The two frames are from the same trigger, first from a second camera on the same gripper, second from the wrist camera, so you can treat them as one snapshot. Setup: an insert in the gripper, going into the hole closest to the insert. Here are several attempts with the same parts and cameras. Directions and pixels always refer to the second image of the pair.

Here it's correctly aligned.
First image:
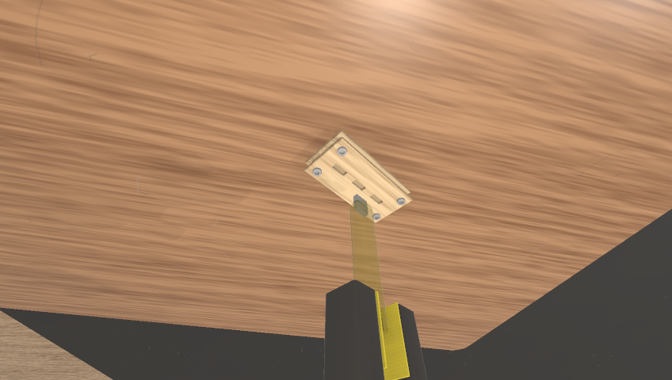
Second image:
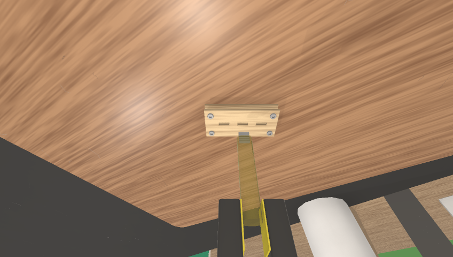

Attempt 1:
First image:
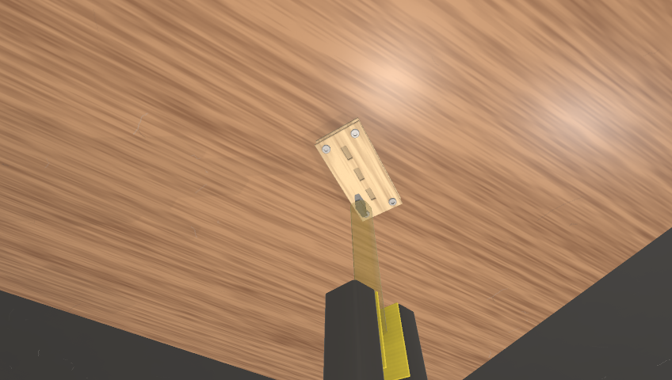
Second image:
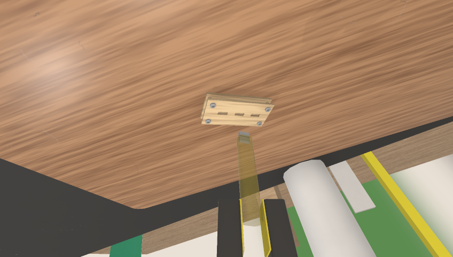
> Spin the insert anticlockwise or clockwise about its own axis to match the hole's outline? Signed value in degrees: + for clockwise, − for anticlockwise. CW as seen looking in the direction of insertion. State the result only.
0

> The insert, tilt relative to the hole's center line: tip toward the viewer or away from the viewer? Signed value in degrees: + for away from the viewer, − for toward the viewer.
12

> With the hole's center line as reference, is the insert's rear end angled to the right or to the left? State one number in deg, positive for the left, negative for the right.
8

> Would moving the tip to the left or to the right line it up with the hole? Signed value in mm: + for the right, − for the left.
1.7

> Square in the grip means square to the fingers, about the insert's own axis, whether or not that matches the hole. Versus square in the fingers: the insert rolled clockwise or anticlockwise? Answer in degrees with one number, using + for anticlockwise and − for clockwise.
-15

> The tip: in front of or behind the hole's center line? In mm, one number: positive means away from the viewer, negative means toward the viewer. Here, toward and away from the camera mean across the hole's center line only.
-4.0
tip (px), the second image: (243, 133)

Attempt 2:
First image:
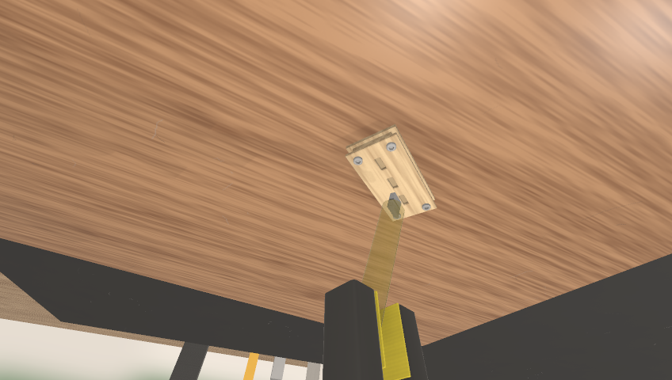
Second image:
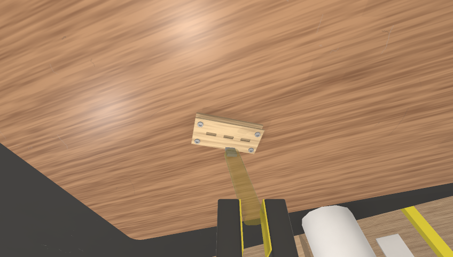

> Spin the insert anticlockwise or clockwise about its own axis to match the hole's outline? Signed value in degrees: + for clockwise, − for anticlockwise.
1

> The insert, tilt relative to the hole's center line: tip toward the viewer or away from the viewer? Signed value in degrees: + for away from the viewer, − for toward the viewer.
9

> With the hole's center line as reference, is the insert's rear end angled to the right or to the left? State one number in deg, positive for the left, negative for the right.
-9

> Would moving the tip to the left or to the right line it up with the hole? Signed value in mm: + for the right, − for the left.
-0.7

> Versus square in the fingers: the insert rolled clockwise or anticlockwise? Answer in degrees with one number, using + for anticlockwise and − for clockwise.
-11

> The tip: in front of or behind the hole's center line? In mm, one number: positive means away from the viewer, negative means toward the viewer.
2.0
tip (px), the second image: (229, 148)
